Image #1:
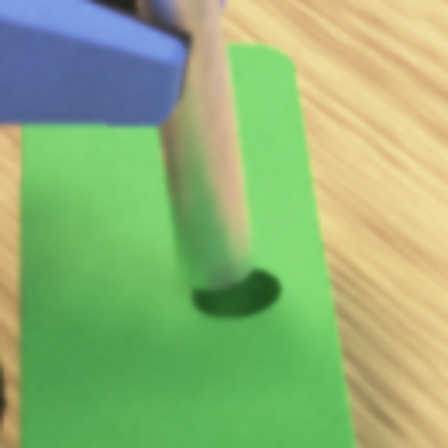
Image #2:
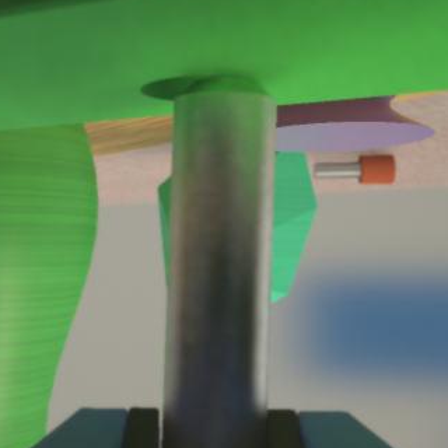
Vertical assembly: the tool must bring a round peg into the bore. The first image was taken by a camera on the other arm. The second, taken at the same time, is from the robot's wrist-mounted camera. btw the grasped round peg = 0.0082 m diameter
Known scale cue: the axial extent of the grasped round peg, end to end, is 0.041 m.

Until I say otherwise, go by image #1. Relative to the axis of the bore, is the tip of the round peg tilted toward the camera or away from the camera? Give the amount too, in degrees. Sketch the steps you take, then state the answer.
Tip at (217, 276)
30 mm back along its center line: (184, 39)
If it were straight, that would be at (186, 32)
The difference has a component of 6.5 px toward the camera
At about 4.78 px/mm, that's 6.5 / 4.78 = 1.4 mm
Its tail end leans asin(1.4 / 30) = 3° that way, so its tip points away from the camera
Final answer: 3° away
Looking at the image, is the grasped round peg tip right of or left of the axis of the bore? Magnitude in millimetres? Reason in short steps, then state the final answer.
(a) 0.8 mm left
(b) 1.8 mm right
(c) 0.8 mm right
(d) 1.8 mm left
Tip at (217, 276), bore at (236, 292)
Gap along the axis ≈ 0.3 mm
Pushed straight in, it lands at (217, 278)
Its miss has a component of 17.0 px left
Scale that way ≈ 9.41 px/mm
Offset = 17.0 / 9.41 = 1.8 mm
Final answer: d
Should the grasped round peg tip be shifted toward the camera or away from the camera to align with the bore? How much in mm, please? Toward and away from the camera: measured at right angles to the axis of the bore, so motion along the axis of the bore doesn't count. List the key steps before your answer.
Image #1: tip at (217, 276), bore at (236, 292)
Image #2: tip at (225, 84), bore at (197, 89)
Let g be the gap along the axis, d the offset away from image #1's camera, and s the offset to the right in image #1
s ≈ -1.8 mm
In image #1 it looks 2.0 mm out along the axis: 0.83 g + 0.56 d = 2.0
In image #2 it looks 2.3 mm across the axis (right is positive): 0.94 d + 0.35 s = 2.3
Solving: g = 0.3 mm, d = 3.1 mm
Final answer: 3.1 mm toward
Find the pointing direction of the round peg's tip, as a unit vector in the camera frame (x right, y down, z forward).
[0.08, 0.84, 0.53]
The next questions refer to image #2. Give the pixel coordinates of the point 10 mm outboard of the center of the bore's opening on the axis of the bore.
(198, 207)
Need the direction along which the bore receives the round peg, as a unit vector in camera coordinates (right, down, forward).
[-0.01, -1.00, 0.06]
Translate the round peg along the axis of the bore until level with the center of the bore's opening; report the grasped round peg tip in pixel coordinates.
(225, 81)
